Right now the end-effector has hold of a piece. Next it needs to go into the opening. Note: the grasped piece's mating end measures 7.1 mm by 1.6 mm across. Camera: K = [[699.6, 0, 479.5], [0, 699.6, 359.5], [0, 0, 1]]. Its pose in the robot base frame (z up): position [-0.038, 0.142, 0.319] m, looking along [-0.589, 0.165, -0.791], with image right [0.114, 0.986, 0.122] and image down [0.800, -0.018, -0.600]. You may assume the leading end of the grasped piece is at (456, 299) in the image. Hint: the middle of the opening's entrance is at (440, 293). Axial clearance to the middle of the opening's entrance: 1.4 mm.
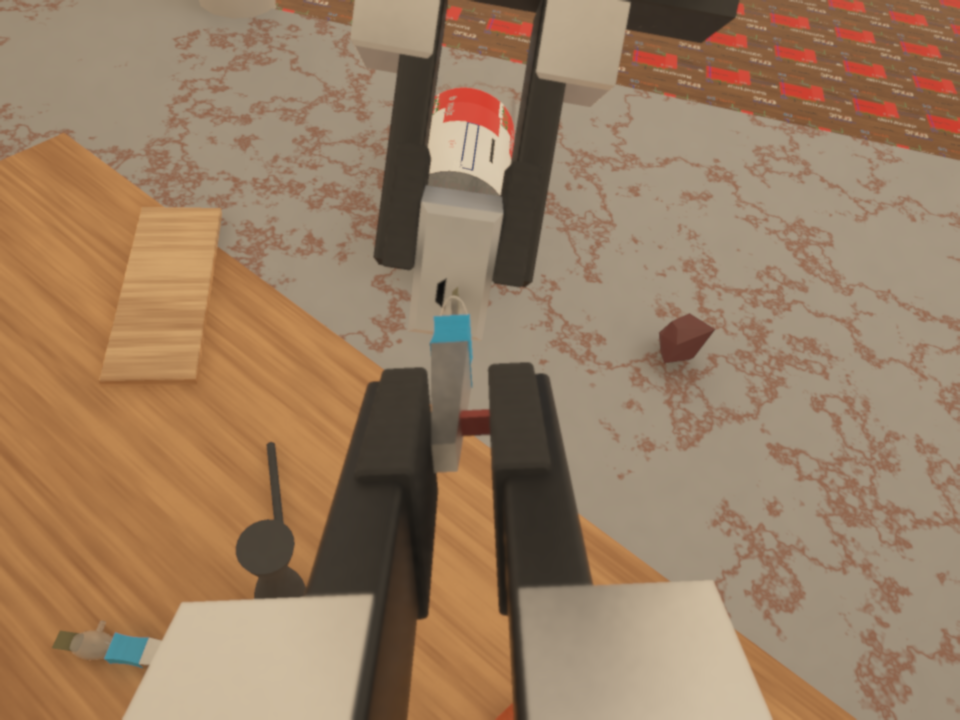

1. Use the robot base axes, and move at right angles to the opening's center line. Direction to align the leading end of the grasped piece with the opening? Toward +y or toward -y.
-y

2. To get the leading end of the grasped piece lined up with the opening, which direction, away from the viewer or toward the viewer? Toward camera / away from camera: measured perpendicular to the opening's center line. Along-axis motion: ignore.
toward

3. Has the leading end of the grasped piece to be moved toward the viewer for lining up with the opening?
yes

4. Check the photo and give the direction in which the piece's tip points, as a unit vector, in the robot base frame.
[-0.88, 0.15, -0.45]

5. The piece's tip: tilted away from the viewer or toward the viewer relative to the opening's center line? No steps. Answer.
away

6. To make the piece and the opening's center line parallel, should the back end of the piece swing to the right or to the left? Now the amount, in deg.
0°

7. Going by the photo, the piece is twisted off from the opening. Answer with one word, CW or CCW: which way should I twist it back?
CW

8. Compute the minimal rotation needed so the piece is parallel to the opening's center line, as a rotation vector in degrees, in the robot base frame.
[1, 3, 0]

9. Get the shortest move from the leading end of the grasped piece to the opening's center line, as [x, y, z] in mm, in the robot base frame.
[-0.9, -3.9, 0.6]

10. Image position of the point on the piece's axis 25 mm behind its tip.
(453, 341)

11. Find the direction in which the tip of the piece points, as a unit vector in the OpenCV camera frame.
[-0.01, -0.43, 0.90]

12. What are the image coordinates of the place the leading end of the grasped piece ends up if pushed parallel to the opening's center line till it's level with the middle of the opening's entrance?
(456, 297)

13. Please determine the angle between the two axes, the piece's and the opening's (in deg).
3
